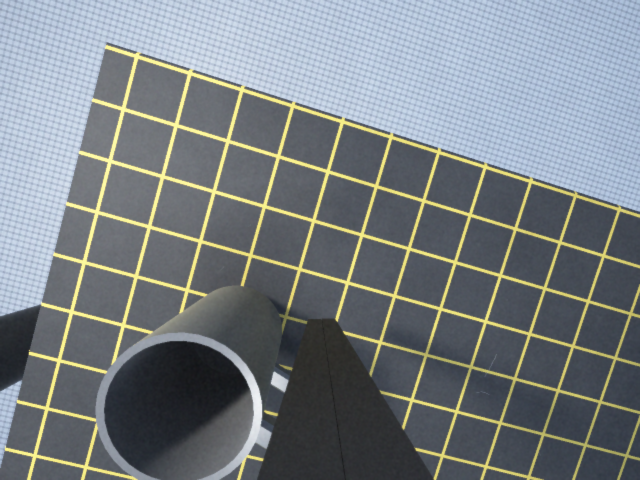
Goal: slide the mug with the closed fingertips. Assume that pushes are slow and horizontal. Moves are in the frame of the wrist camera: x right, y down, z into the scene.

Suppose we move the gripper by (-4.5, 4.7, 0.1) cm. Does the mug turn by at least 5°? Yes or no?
Yes

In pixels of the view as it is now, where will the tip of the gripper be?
(238, 409)
